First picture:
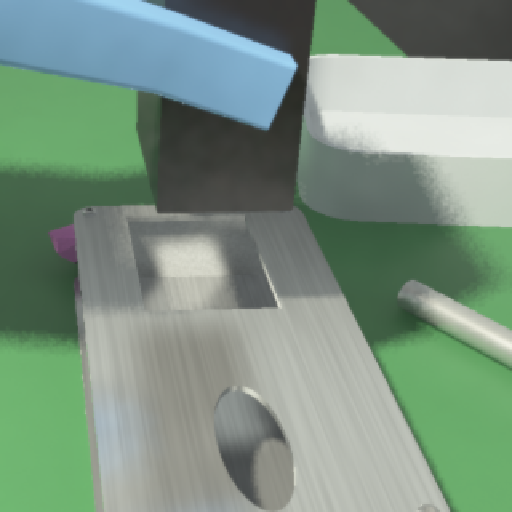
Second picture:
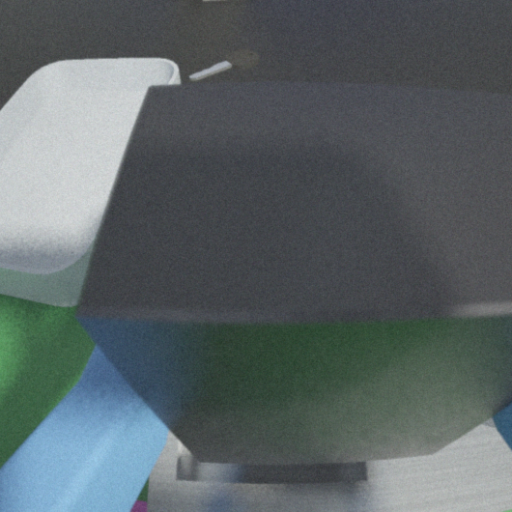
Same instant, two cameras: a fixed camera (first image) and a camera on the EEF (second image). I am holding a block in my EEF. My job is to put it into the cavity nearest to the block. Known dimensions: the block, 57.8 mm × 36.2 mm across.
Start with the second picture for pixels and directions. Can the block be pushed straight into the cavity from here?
Not yet. Shift the block 0.0116 m left. Then slide it straight in.
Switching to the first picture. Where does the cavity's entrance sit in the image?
(198, 259)
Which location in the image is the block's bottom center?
(208, 169)
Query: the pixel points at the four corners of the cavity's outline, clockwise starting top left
(126, 217), (244, 215), (281, 307), (145, 311)
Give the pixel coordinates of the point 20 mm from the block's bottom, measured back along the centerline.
(213, 101)
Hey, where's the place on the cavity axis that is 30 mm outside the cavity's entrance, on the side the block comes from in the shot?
(204, 169)
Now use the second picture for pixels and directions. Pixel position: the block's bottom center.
(315, 396)
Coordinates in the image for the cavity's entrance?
(271, 425)
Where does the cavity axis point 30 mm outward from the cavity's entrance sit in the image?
(271, 400)
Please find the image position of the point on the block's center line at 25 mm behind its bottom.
(325, 361)
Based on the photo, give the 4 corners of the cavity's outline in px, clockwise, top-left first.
(184, 369), (358, 369), (367, 480), (175, 480)
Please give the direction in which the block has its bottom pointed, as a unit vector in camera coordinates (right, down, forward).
[0.00, 0.64, 0.77]
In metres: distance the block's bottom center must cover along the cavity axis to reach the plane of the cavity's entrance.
0.0350 m
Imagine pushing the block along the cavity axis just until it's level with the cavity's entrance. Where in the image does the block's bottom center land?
(306, 427)
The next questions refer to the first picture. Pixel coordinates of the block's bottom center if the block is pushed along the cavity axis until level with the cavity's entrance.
(201, 277)
